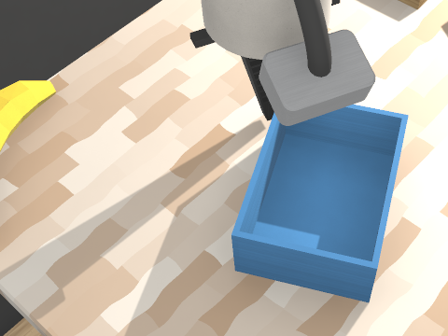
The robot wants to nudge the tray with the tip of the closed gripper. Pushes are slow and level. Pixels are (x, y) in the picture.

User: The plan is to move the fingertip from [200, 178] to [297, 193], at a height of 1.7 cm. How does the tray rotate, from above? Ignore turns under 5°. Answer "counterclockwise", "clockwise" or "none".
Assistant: none
